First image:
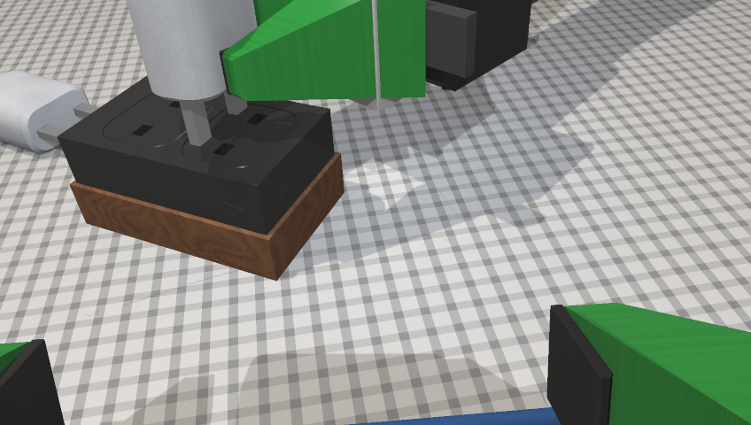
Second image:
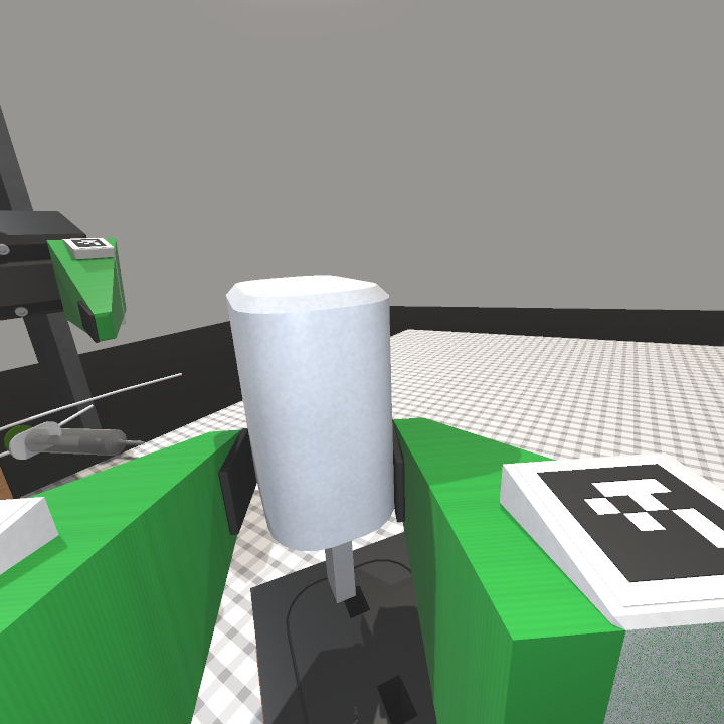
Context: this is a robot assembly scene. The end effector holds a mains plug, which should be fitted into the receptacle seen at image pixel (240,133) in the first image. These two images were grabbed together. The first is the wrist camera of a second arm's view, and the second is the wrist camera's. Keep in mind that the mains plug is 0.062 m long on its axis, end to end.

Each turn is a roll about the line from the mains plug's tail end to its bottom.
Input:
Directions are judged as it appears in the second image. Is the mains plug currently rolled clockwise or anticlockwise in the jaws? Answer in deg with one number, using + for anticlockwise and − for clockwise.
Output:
20
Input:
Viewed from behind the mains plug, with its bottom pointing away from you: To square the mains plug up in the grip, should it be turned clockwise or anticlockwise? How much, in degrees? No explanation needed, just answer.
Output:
Clockwise, 20°
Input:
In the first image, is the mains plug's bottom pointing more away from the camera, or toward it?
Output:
Away
